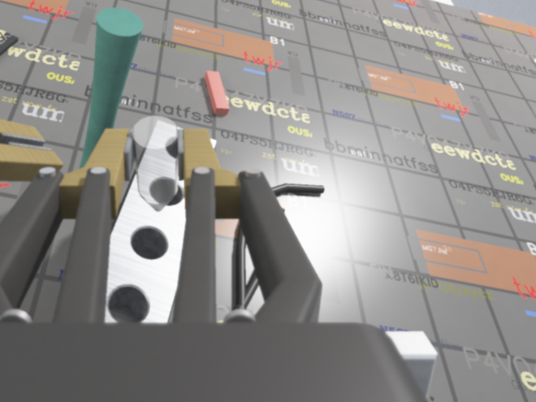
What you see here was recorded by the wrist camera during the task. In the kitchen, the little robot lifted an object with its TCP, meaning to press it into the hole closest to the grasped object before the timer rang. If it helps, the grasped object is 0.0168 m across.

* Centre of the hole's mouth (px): [149, 242]
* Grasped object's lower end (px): [158, 208]
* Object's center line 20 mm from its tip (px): [157, 180]
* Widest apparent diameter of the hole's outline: 36 px
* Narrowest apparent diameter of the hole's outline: 31 px
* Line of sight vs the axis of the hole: 33°
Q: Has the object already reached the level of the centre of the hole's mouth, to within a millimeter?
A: No
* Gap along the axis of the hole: 31.2 mm
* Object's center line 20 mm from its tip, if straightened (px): [168, 180]
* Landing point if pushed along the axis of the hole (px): [144, 244]
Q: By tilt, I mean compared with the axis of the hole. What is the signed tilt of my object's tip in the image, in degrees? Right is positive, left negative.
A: 13°
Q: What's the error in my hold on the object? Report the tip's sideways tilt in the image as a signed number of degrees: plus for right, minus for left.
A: 13°
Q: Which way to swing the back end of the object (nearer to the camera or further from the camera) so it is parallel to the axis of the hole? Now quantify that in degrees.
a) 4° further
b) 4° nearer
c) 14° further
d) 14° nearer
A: a
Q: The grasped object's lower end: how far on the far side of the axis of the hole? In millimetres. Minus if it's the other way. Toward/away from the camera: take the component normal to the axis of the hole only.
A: -2.1
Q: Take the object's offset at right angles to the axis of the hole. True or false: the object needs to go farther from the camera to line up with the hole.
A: True
